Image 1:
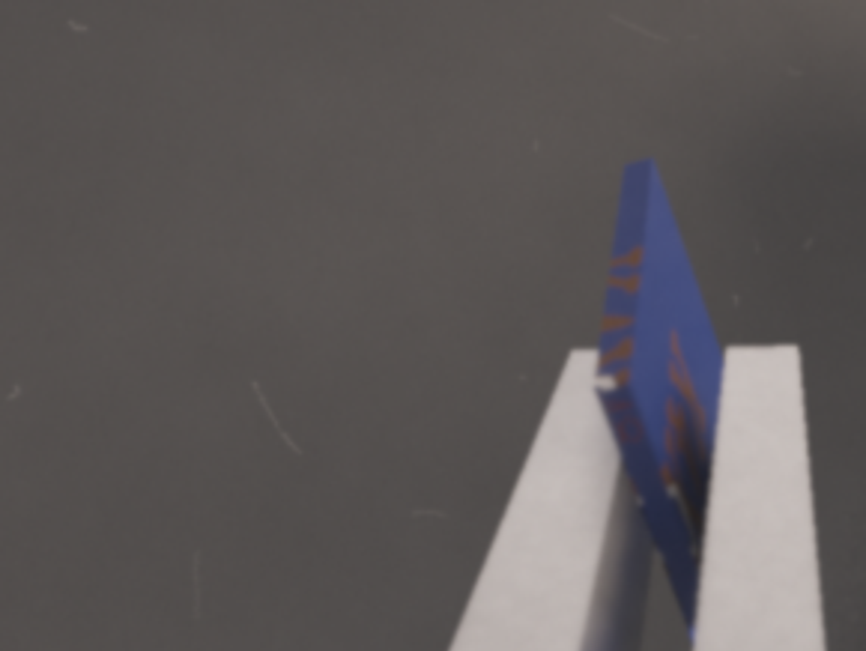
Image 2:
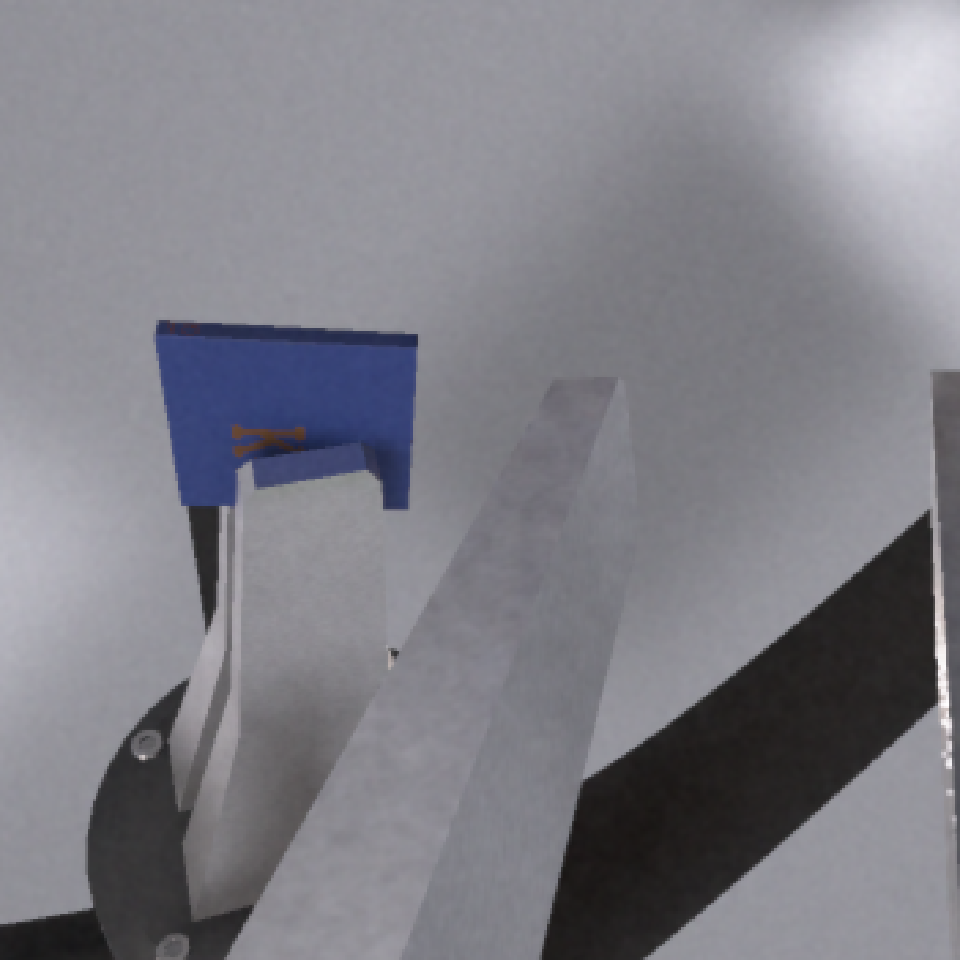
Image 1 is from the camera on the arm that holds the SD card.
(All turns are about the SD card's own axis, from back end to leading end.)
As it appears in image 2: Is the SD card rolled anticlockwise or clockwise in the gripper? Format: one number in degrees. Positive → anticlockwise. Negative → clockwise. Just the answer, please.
-14

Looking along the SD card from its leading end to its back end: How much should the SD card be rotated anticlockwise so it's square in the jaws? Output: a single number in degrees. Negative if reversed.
14

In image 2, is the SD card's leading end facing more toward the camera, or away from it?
Toward

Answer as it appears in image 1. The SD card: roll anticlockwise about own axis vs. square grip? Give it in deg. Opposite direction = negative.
14
